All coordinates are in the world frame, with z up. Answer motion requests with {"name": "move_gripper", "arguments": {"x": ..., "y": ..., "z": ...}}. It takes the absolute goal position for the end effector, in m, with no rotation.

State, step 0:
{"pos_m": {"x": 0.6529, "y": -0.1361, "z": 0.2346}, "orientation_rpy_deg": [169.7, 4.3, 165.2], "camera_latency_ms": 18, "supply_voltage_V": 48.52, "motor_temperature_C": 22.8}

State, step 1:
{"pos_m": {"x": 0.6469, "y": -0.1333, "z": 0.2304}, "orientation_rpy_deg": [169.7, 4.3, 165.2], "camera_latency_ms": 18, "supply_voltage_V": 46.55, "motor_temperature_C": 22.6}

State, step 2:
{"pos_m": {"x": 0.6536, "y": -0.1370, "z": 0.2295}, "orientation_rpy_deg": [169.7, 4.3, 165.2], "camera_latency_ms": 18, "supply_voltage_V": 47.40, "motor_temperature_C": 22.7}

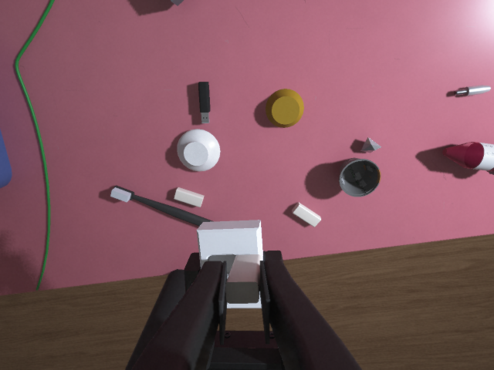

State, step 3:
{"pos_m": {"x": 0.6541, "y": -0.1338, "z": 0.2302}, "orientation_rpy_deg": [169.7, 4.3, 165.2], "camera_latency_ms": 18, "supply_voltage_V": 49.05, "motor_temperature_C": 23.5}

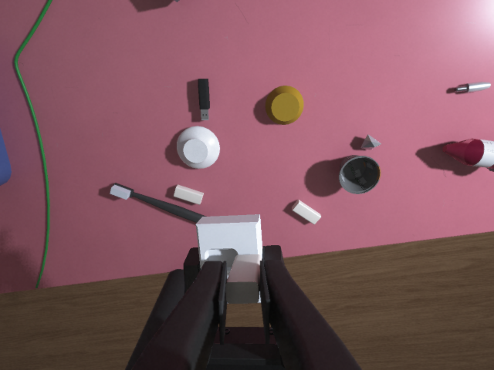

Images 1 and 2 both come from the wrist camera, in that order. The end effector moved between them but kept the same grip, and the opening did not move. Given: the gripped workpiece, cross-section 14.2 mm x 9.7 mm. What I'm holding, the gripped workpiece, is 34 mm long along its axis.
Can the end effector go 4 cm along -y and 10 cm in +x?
{"name": "move_gripper", "arguments": {"x": 0.7541, "y": -0.1738, "z": 0.2302}}
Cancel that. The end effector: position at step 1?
{"x": 0.6469, "y": -0.1333, "z": 0.2304}
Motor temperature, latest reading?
23.5 C
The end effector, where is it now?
{"x": 0.6541, "y": -0.1338, "z": 0.2302}
